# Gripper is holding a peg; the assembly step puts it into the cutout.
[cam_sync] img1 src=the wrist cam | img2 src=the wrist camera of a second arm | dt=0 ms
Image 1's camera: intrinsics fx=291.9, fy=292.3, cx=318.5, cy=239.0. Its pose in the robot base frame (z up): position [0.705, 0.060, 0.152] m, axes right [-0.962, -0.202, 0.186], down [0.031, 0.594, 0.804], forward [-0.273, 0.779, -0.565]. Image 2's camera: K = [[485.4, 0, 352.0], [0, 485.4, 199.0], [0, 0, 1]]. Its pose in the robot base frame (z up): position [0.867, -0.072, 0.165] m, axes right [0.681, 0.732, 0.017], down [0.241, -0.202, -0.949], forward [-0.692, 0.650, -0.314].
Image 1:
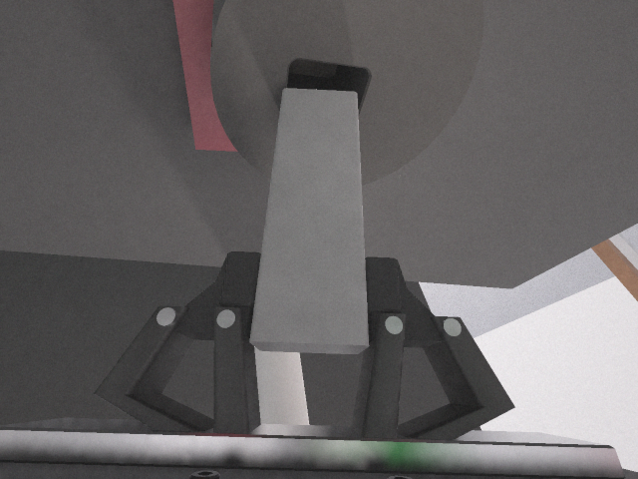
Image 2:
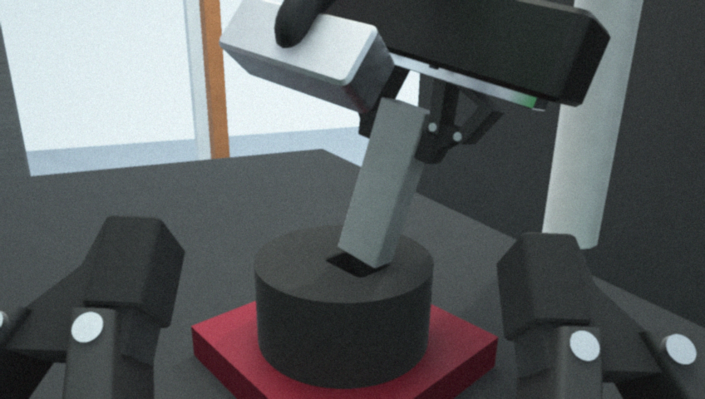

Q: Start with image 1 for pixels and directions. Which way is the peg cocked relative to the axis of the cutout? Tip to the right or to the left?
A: right
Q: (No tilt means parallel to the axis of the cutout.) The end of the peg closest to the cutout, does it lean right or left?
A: It leans right.
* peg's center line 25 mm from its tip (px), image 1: [317, 156]
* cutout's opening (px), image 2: [355, 262]
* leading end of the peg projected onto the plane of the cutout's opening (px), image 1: [316, 104]
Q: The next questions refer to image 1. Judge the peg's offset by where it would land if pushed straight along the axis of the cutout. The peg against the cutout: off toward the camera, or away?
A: away
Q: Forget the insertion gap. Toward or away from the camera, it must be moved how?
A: Toward the camera
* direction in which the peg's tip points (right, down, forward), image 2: [-0.27, 0.91, 0.31]
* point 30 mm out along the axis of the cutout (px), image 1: [342, 138]
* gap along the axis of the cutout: 6.0 mm
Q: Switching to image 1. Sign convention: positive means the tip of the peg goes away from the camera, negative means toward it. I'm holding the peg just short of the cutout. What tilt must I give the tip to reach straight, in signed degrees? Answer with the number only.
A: 4
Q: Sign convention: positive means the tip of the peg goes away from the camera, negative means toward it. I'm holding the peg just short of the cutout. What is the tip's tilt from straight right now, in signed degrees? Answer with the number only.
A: -4
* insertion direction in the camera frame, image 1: [-0.19, -0.80, 0.56]
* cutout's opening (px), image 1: [326, 95]
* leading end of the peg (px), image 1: [319, 111]
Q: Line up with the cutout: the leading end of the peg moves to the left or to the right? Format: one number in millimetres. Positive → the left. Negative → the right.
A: -5.1
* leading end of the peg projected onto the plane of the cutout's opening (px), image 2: [364, 262]
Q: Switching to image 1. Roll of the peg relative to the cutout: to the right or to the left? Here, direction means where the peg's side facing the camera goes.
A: left
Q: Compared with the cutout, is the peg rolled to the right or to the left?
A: left
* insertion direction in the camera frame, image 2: [-0.02, 0.95, 0.31]
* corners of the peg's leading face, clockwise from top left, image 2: [336, 245], [355, 240], [392, 261], [374, 268]
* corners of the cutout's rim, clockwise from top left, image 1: [290, 58], [372, 70], [354, 124], [283, 118]
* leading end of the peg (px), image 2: [364, 253]
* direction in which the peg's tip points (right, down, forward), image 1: [0.03, -0.89, 0.46]
